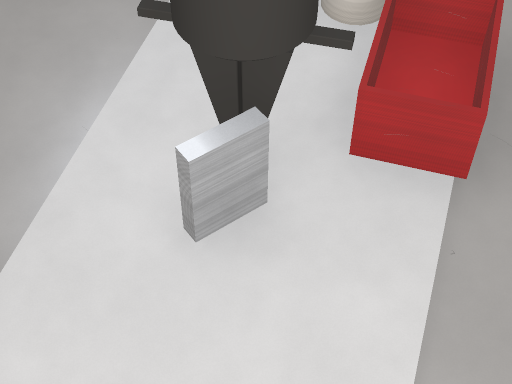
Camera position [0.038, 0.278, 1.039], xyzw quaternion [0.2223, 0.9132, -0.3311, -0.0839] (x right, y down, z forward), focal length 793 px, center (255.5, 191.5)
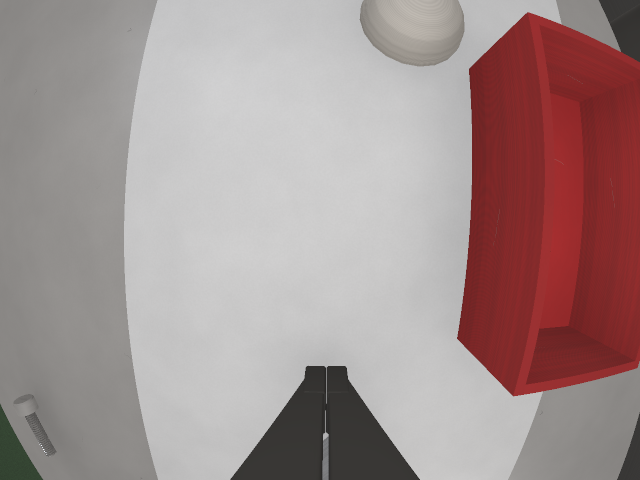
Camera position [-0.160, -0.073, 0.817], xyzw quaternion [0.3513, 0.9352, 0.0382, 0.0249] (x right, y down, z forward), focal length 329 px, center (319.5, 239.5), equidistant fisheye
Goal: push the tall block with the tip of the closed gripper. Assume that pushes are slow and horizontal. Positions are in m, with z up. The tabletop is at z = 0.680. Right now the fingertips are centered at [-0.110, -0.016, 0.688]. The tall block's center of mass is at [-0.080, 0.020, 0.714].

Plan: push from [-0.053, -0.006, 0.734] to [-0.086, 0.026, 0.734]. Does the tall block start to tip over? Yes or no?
Yes
